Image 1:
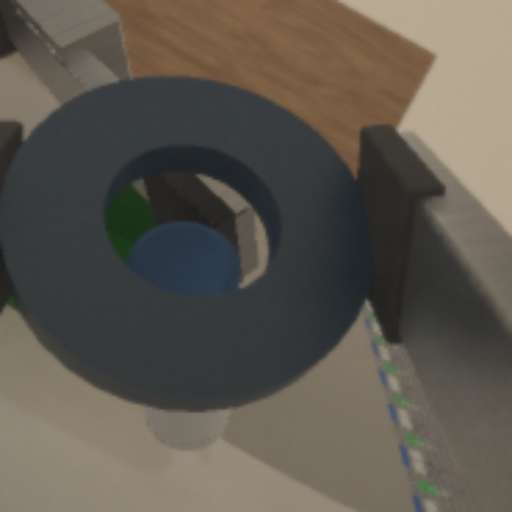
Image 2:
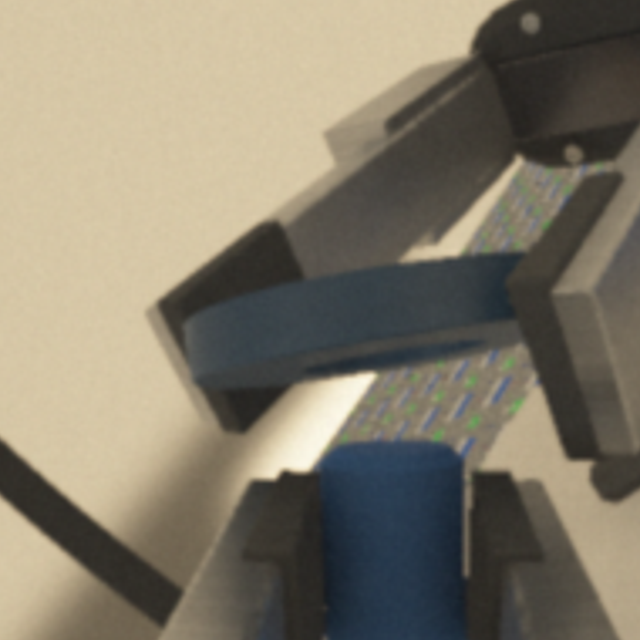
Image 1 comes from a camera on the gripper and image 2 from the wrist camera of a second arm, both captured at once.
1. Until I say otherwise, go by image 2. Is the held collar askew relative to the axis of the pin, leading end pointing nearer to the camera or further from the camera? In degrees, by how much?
6° nearer
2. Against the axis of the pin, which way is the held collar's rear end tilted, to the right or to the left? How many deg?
8° left
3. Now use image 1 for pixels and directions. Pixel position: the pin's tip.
(182,264)
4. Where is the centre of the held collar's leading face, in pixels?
(185,240)
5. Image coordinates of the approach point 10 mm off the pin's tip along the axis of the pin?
(182,237)
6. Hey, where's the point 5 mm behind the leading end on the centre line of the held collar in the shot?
(190,225)
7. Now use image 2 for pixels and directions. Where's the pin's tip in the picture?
(391,446)
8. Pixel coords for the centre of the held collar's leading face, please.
(394,358)
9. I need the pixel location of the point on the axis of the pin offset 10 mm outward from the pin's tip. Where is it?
(389,375)
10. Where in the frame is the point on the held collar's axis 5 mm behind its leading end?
(388,323)
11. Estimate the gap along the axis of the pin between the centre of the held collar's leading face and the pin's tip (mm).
12.4
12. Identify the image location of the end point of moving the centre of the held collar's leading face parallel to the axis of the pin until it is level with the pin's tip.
(396,444)
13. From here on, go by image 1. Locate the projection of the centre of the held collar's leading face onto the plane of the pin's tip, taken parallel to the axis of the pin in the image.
(185,273)
